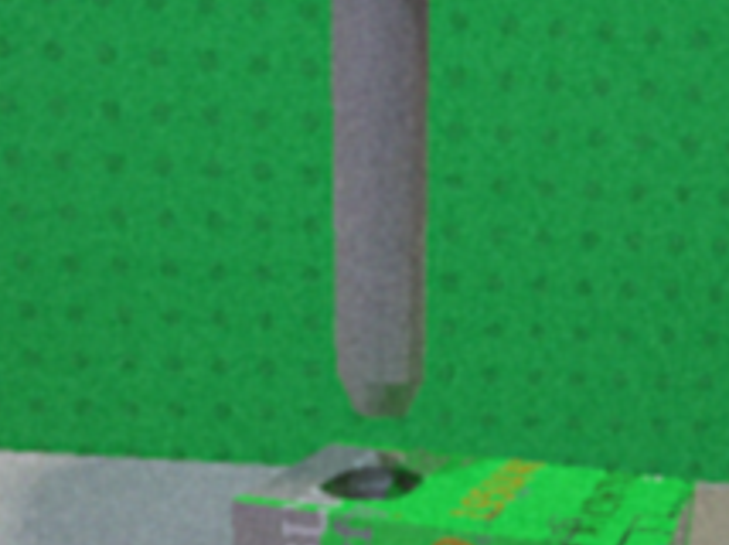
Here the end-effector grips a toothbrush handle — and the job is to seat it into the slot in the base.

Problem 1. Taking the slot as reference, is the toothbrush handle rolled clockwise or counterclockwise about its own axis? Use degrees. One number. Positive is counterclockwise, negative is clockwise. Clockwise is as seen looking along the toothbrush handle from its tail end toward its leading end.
36

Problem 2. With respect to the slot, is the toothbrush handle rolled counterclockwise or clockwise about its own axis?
Counterclockwise

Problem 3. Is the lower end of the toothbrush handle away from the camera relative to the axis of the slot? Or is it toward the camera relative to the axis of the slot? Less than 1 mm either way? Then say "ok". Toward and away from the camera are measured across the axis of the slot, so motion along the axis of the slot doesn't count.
Away

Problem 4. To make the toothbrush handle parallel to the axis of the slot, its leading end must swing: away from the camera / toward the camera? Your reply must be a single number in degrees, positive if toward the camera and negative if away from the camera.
-2

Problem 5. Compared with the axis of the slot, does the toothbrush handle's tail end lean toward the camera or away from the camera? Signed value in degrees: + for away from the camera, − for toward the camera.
2
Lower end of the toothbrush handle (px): (380, 411)
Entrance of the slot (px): (373, 483)
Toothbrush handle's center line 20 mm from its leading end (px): (379, 211)
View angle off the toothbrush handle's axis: 80°
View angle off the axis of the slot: 75°
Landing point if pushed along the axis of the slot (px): (379, 473)
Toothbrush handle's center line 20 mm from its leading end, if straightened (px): (383, 212)
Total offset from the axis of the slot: 4.3 mm
